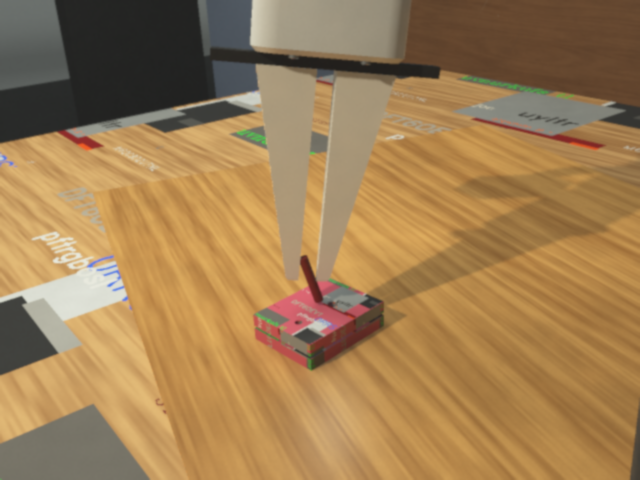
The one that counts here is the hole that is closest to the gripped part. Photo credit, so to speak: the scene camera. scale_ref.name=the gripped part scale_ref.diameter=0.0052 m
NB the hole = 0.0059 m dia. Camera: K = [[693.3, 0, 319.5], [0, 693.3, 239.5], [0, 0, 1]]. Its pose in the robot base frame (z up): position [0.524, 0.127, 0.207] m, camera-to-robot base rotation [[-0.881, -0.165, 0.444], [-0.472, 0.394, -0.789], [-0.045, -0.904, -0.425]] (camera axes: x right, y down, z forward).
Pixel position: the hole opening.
(332, 303)

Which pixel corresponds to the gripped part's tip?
(319, 300)

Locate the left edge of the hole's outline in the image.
(327, 303)

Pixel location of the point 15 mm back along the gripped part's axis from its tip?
(310, 277)

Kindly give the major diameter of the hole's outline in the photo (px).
11

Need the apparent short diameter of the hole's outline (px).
5

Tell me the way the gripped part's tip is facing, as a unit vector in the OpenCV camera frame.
[0.31, 0.85, 0.42]

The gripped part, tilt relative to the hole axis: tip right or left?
right

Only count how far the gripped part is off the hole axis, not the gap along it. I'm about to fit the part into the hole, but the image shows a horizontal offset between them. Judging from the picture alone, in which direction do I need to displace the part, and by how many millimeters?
Right, 7.2 mm.

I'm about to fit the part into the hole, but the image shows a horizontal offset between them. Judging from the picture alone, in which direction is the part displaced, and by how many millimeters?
Left, 7.2 mm.

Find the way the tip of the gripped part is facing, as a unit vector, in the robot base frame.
[-0.23, -0.14, -0.96]

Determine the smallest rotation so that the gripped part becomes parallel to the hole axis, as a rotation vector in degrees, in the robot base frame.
[8, -13, 0]

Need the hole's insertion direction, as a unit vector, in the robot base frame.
[0.00, 0.00, -1.00]

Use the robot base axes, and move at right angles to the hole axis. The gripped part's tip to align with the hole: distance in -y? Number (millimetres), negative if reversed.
3.2
